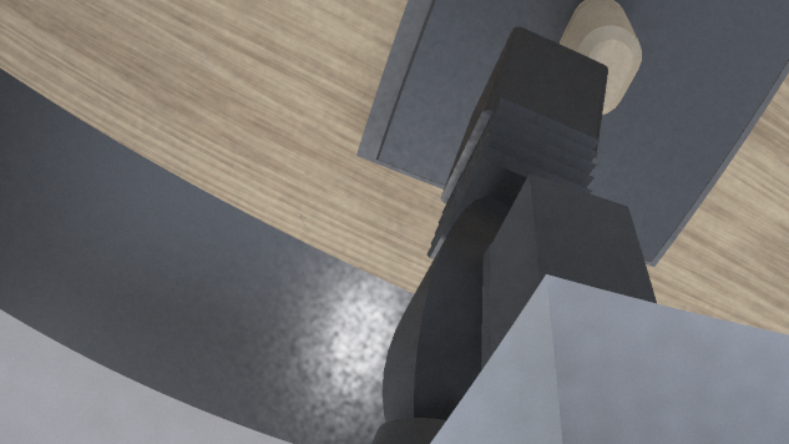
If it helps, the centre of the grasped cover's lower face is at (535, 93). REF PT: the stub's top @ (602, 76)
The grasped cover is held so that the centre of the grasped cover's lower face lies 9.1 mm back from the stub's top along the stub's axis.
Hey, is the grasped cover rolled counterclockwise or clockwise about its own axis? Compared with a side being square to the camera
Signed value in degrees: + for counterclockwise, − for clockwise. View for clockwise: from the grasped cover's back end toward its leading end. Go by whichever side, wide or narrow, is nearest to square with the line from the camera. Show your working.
Across its leading end, its midline runs from (490, 74) to (579, 113)
Square to the camera, that would run from (488, 80) to (582, 107)
So it's rolled about 11° clockwise
Final answer: -11

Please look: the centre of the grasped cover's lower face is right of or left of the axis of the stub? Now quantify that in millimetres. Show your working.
Leading end at (535, 93), stub at (602, 76)
Gap along the axis ≈ 9.1 mm
Pushed straight on, it lands at (536, 73)
Its miss has a component of 65.3 px left
Scale that way ≈ 5.38 px/mm
Offset = 65.3 / 5.38 = 12.1 mm
Final answer: left, 12.1 mm

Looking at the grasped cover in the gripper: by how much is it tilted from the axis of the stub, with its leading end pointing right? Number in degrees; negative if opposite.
12

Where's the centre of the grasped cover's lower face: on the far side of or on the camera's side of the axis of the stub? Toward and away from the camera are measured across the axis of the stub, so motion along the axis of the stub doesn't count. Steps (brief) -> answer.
Leading end at (535, 93), stub at (602, 76)
Gap along the axis ≈ 9.1 mm
Pushed straight on, it lands at (536, 73)
Its miss has a component of 9.9 px towards the camera
Scale that way ≈ 4.97 px/mm
Offset = 9.9 / 4.97 = 2.0 mm
Final answer: camera's side

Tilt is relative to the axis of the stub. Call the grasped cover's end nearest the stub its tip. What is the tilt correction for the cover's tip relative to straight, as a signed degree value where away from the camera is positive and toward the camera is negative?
+15°

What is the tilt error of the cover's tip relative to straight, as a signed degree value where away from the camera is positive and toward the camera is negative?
-15°
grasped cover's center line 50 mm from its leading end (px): (456, 373)
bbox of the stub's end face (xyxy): [573, 40, 631, 111]
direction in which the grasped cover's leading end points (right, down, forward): [0.23, -0.72, 0.65]
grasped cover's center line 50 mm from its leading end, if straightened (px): (527, 311)
